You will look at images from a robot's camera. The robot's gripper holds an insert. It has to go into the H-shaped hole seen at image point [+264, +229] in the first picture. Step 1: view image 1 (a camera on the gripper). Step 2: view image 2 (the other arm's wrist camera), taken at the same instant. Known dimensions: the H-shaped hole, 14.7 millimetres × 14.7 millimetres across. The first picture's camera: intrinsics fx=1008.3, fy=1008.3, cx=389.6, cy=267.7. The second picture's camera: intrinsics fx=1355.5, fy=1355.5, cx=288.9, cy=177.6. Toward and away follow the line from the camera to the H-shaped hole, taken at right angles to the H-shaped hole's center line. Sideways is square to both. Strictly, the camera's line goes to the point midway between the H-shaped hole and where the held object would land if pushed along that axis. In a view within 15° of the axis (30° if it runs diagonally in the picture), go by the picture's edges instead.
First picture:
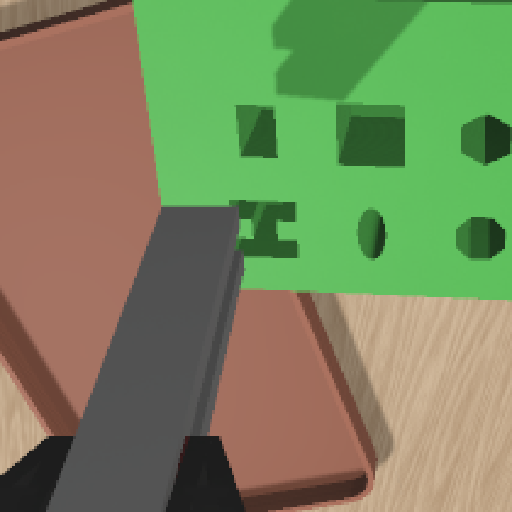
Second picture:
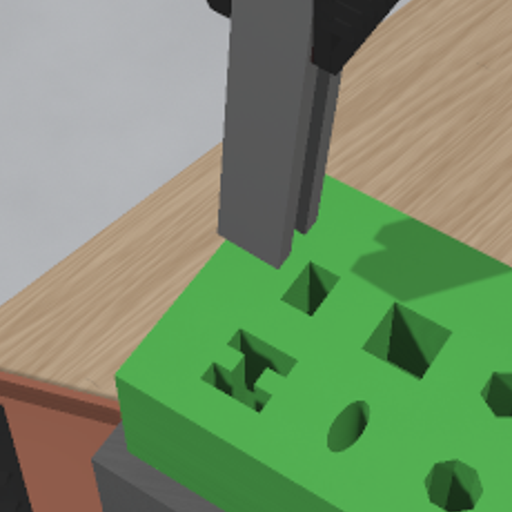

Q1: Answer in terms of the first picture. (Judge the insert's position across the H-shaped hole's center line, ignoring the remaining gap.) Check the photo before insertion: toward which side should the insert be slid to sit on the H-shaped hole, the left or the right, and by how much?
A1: The right, 10.8 mm
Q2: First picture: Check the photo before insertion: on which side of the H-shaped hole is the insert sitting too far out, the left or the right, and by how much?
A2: The left, 10.8 mm
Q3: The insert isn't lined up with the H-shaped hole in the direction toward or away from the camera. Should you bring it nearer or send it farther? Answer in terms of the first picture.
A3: Farther
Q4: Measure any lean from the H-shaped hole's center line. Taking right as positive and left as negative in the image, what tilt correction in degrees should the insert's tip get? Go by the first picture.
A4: 4°
